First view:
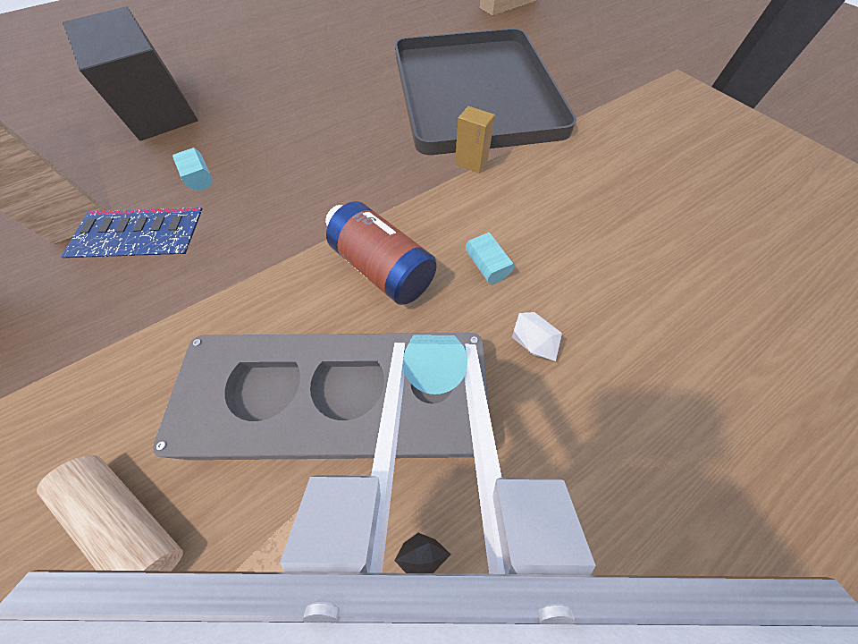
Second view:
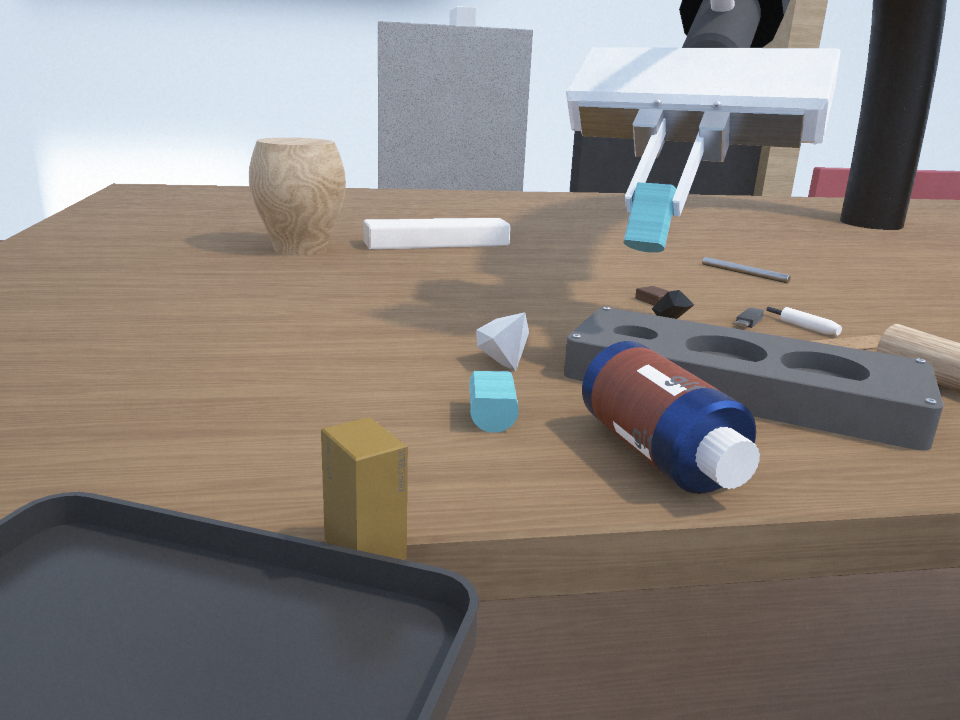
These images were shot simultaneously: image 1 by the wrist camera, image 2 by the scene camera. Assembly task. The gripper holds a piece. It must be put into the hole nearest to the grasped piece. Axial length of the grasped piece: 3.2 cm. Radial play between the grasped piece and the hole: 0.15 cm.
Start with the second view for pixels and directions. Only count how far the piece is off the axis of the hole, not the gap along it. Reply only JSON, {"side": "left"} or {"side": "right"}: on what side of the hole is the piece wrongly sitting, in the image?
{"side": "left"}

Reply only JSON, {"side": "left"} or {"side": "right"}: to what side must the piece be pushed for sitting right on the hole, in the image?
{"side": "right"}

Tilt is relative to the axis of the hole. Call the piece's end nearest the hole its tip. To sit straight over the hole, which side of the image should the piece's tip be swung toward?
Right

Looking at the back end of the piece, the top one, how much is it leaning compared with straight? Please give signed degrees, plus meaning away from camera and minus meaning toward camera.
+30°

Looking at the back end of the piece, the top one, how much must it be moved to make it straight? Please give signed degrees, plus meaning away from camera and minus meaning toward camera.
-30°

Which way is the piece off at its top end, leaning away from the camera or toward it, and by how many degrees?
Away from the camera, 30°
